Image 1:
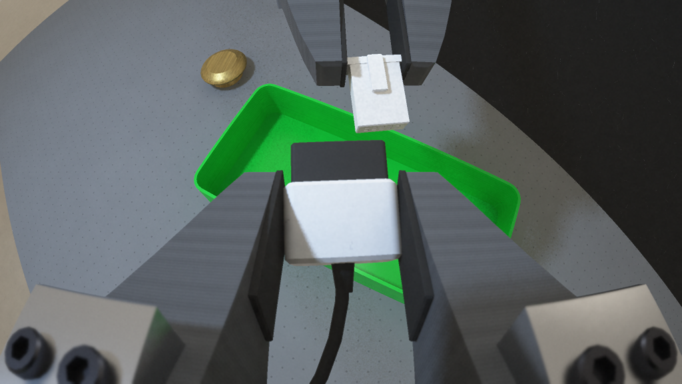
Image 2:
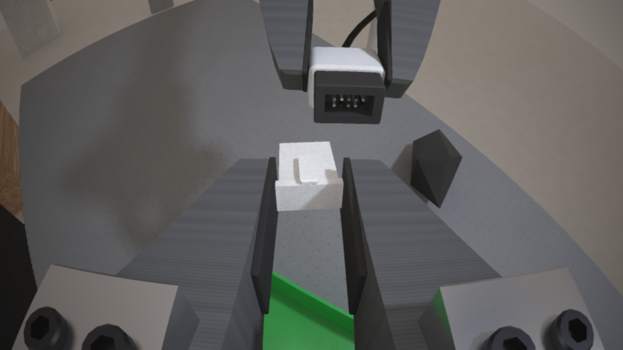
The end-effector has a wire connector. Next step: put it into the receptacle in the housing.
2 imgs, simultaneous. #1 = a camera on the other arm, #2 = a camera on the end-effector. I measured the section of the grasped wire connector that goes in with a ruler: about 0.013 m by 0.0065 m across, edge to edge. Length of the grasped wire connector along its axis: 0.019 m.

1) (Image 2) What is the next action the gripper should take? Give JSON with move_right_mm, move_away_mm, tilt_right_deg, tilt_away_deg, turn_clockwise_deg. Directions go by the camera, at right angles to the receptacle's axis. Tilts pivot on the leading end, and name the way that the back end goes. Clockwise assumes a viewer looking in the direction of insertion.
{"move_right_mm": 12.8, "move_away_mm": -7.8, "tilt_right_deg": -5, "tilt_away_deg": 9, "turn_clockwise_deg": 0}
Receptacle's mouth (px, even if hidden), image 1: (337, 151)
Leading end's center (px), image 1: (382, 128)
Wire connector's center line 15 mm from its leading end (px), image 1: (374, 74)
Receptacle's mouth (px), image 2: (349, 105)
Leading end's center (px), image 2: (304, 152)
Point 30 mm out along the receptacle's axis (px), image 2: (362, 186)
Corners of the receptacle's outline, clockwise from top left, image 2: (325, 94), (375, 95), (371, 116), (324, 115)
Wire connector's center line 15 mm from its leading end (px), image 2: (308, 186)
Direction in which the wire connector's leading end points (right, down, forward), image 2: [-0.08, -0.58, 0.81]
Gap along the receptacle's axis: 9.4 mm
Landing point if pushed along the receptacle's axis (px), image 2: (305, 130)
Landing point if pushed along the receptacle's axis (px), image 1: (385, 163)
